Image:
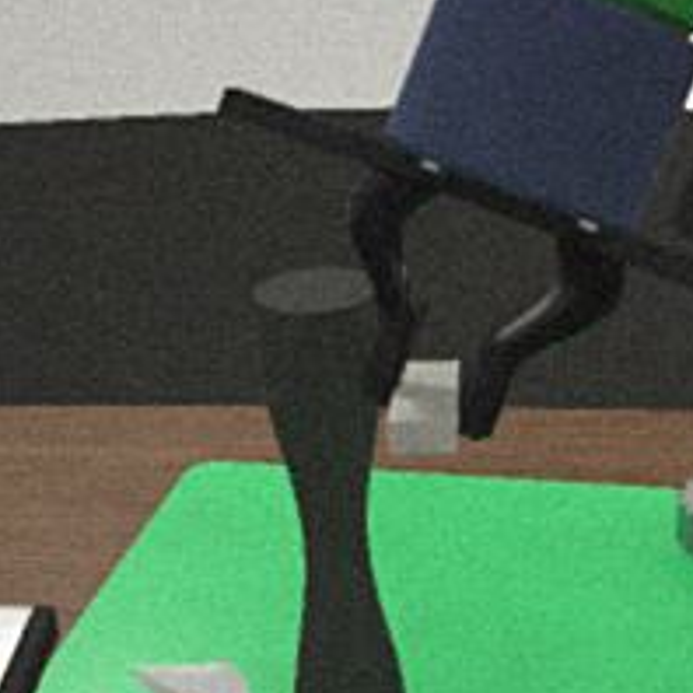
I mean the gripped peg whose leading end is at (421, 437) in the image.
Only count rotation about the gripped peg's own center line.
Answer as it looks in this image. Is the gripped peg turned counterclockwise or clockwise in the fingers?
Counterclockwise
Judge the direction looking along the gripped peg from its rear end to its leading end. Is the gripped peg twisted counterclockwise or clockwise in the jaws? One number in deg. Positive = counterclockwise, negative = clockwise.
-23
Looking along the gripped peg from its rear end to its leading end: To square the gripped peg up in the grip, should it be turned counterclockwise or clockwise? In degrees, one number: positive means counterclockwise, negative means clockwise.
23
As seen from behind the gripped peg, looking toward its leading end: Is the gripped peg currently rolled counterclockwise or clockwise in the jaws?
Clockwise
